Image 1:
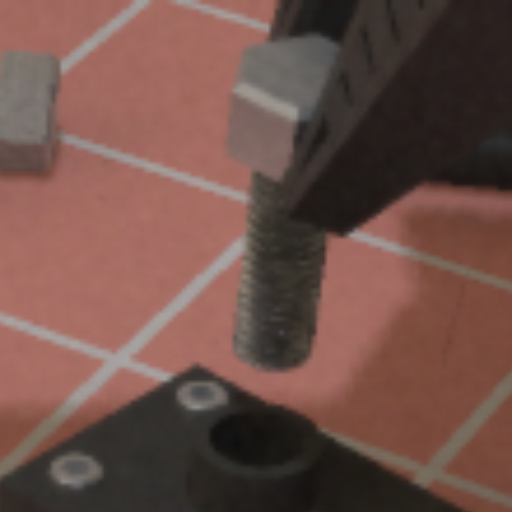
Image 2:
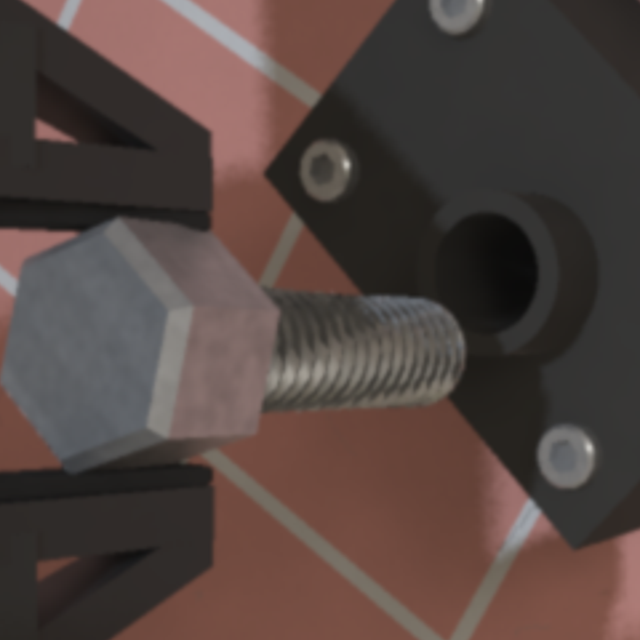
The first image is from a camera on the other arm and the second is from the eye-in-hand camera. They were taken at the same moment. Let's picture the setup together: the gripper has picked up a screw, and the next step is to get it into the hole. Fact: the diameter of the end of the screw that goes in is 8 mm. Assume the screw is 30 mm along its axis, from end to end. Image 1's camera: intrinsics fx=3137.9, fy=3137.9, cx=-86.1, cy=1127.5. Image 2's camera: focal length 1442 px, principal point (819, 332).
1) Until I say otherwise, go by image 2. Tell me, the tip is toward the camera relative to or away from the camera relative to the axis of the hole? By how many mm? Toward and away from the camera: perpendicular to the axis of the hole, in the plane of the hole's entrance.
1.5 mm away

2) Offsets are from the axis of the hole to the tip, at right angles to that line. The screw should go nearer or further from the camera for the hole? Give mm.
Nearer, 1.5 mm.

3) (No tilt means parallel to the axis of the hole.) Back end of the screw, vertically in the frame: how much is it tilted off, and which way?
3°, up

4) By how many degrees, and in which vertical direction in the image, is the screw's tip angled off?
3° down
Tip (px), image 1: (272, 349)
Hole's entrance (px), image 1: (257, 438)
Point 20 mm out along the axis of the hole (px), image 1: (278, 255)
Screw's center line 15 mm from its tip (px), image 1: (289, 215)
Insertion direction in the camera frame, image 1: [-0.02, 0.68, 0.73]
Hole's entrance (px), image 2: (485, 273)
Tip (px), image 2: (422, 352)
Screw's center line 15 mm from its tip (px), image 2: (277, 350)
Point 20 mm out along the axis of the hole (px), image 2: (306, 270)
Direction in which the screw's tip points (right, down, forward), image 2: [0.36, 0.03, 0.93]
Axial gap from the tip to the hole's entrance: 6.2 mm
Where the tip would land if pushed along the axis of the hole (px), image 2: (471, 349)
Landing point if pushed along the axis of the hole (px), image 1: (266, 404)

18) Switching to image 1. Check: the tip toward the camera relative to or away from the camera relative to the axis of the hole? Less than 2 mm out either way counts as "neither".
Away

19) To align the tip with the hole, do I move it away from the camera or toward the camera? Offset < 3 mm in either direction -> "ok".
Toward
